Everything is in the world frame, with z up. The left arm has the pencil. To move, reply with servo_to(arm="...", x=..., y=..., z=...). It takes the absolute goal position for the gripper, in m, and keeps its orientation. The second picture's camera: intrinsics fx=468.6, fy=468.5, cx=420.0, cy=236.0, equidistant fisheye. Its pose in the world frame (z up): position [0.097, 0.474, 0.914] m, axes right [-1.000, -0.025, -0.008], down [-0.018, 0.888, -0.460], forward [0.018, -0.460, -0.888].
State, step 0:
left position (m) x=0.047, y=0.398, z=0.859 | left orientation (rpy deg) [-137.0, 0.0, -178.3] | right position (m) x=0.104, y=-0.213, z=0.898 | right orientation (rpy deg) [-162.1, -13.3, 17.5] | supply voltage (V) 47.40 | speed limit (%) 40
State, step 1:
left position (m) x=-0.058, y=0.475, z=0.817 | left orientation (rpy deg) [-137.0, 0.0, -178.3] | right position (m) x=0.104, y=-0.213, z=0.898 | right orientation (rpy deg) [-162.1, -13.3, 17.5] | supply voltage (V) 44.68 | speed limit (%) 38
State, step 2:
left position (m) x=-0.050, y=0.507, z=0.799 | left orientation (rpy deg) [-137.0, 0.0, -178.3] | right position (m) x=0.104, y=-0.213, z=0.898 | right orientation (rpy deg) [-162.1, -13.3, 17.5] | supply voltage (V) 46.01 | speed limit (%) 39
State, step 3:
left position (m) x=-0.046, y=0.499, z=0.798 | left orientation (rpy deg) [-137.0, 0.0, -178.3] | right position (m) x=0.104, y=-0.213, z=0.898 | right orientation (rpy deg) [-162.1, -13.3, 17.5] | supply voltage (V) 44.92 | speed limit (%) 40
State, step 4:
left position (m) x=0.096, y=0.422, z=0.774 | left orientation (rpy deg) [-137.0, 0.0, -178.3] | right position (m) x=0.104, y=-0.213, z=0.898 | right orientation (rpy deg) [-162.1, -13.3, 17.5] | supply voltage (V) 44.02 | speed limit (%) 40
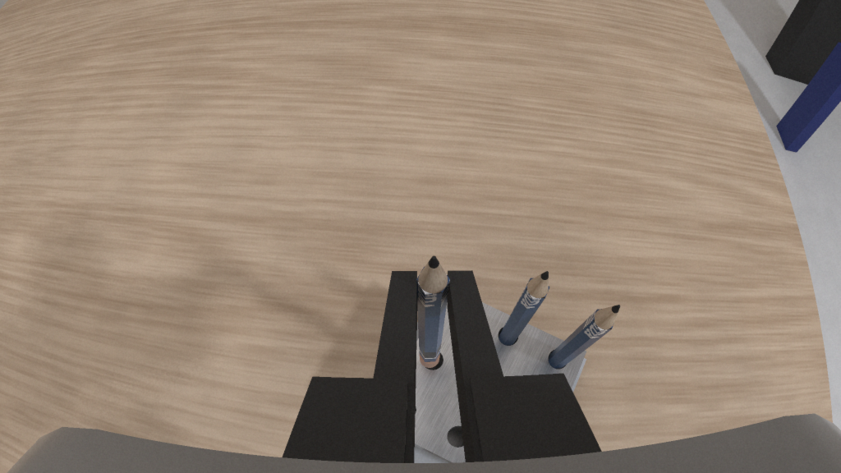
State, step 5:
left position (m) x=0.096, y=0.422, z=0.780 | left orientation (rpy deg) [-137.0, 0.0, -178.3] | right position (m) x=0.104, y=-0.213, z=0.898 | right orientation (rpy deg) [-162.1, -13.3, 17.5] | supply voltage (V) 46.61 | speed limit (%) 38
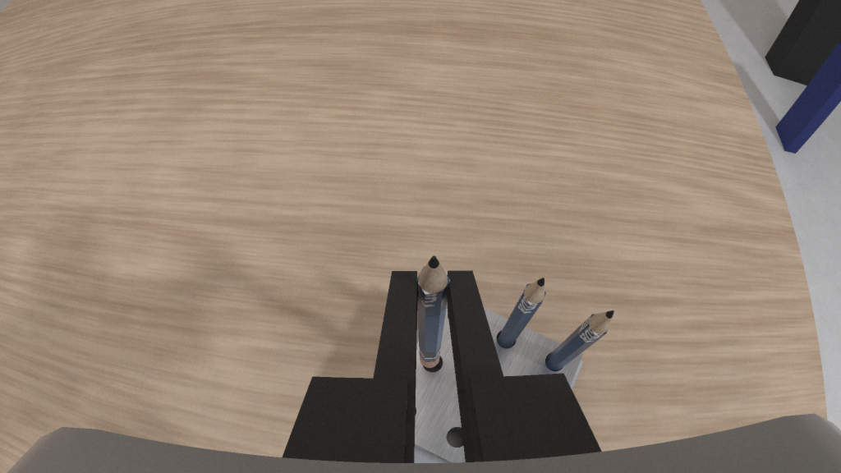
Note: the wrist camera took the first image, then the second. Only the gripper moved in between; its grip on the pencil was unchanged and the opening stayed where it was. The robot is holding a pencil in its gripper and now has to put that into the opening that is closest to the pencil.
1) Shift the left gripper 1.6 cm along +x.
servo_to(arm="left", x=0.112, y=0.422, z=0.780)
